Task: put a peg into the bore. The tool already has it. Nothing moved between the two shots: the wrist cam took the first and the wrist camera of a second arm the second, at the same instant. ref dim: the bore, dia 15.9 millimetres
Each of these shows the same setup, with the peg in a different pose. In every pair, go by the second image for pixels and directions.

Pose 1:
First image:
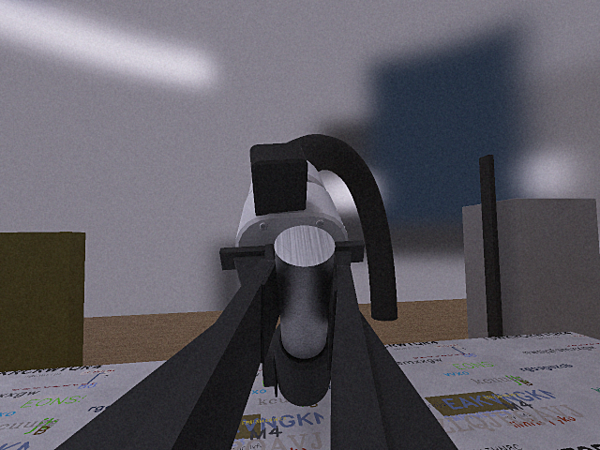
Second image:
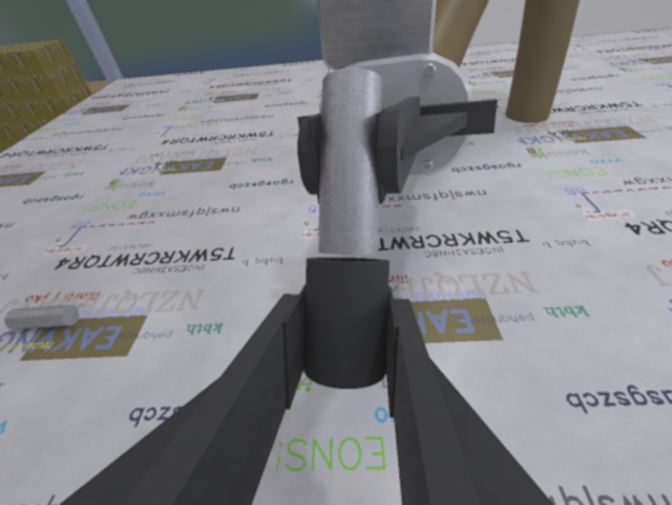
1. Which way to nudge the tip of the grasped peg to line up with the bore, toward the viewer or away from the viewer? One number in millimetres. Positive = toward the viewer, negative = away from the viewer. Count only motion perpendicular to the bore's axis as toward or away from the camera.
0.0
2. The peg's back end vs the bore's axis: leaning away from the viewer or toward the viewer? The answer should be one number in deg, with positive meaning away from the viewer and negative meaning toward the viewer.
0
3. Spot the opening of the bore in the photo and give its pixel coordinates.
(347, 259)

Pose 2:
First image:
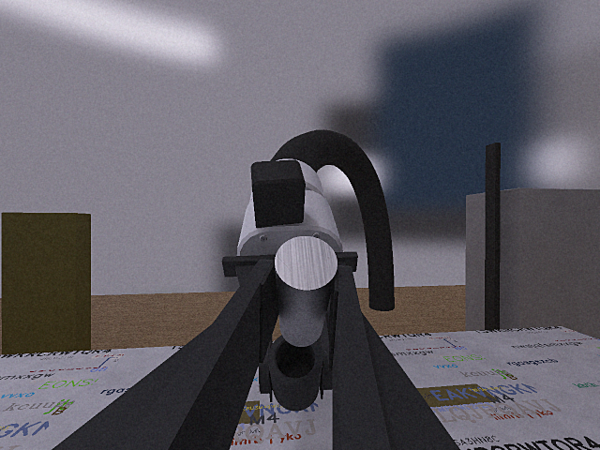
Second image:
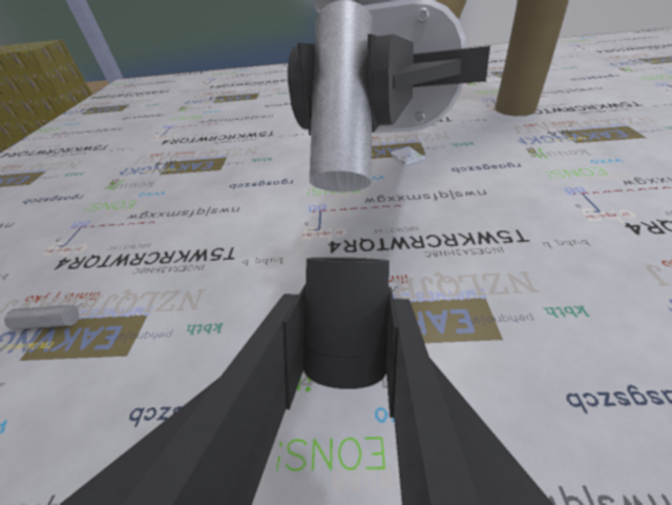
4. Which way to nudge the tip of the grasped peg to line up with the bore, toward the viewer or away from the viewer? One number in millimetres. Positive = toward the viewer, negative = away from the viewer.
-2.6
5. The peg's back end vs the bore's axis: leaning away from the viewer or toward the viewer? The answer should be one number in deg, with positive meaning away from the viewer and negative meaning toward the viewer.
9
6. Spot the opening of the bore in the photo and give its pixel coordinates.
(347, 259)
